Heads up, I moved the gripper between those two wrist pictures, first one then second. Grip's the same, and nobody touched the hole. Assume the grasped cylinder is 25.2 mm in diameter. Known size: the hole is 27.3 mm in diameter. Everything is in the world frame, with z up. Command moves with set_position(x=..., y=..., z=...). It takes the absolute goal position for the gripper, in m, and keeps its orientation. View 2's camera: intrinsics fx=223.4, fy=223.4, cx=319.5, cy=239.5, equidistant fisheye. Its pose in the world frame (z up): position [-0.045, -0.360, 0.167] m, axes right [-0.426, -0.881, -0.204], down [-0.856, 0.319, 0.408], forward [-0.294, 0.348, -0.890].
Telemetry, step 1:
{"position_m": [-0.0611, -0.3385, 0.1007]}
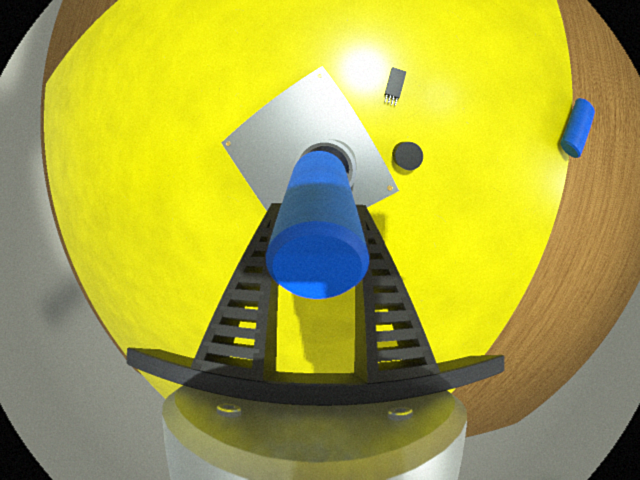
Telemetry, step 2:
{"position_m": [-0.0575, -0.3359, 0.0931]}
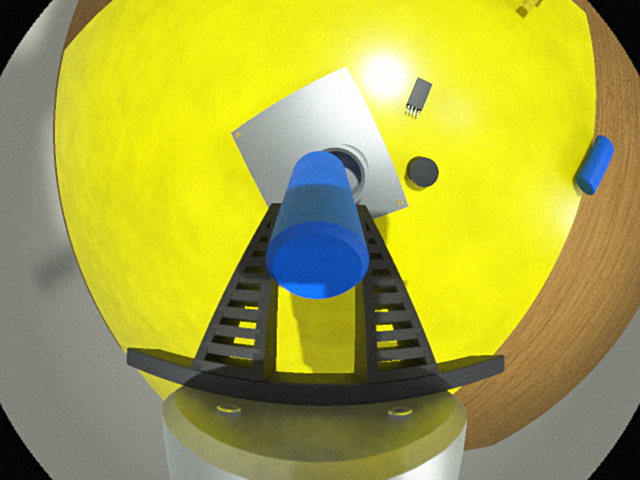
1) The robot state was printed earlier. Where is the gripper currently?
[-0.0575, -0.3359, 0.0931]
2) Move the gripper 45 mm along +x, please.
set_position(x=-0.0125, y=-0.3359, z=0.0931)
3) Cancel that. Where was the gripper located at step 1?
[-0.0611, -0.3385, 0.1007]
